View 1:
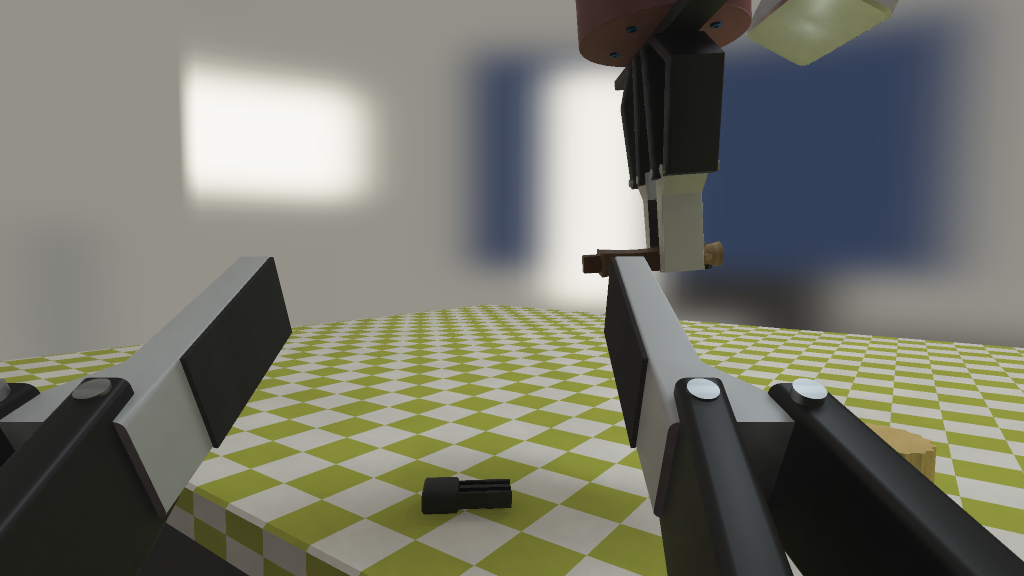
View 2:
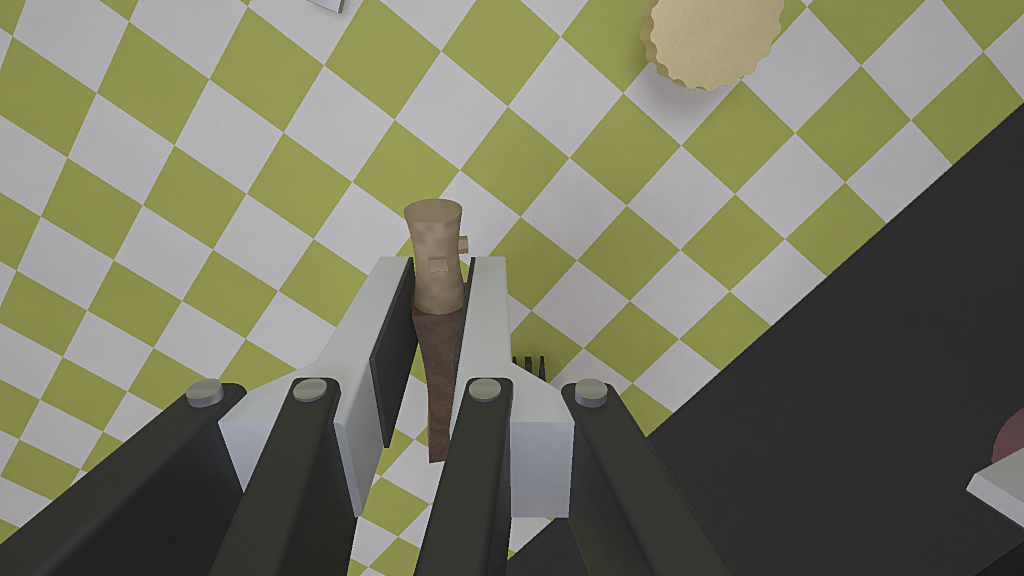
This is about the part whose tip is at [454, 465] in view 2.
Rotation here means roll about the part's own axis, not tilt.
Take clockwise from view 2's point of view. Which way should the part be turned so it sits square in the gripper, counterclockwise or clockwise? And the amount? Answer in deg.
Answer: clockwise, 11°

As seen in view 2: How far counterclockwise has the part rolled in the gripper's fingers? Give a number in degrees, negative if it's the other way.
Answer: 11
